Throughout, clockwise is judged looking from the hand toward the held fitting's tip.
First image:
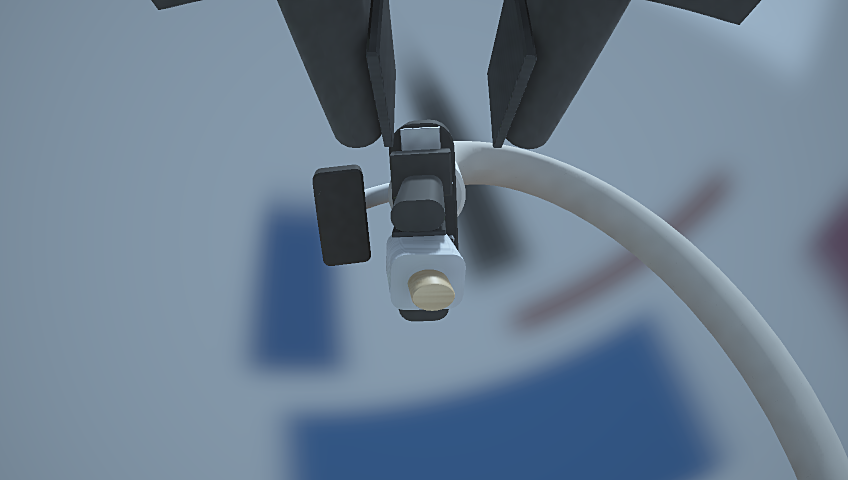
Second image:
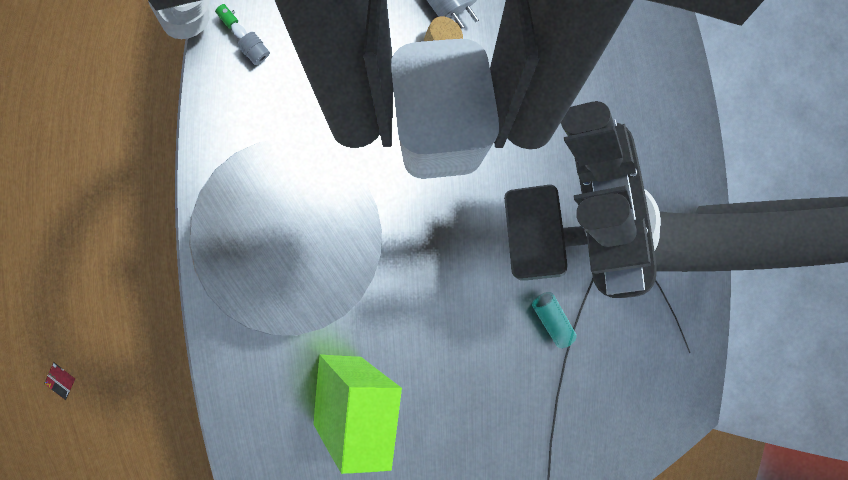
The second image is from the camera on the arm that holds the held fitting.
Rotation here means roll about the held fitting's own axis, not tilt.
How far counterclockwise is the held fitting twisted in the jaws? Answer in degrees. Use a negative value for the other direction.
+6

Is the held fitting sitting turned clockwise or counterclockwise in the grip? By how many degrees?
6° counterclockwise
